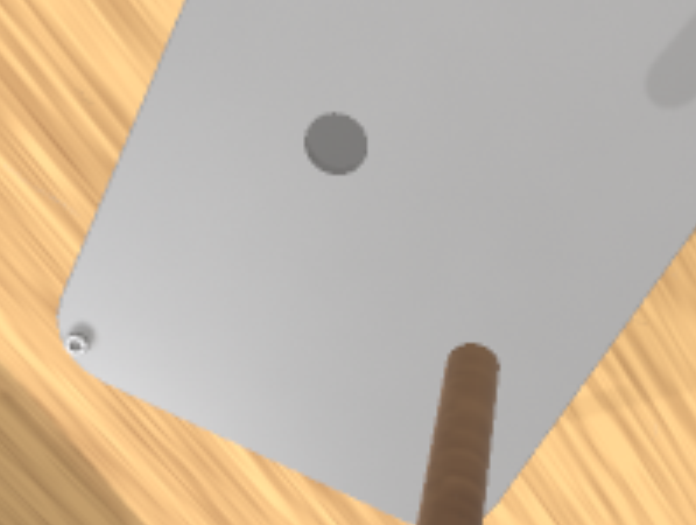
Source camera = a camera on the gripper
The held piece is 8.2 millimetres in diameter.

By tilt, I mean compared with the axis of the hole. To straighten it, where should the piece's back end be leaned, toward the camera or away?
It should be leaned toward the camera.

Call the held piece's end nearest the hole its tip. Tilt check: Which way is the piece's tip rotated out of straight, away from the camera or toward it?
The tip is rotated 3° toward the camera.

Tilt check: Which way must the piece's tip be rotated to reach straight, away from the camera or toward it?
The tip must be rotated 3° away from the camera.

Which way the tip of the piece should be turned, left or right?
It should be turned to the left.

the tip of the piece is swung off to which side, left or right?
right

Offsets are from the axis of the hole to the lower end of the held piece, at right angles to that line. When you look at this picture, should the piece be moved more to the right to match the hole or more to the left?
left

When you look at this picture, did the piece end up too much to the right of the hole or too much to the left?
right

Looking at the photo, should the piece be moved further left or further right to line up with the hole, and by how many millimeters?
Further left, 25.9 mm

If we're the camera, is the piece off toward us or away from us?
away from us

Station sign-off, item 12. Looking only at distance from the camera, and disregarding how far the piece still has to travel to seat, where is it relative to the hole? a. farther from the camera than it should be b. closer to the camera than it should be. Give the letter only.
a

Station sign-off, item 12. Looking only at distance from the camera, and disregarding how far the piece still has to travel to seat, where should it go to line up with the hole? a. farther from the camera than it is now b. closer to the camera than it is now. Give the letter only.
b
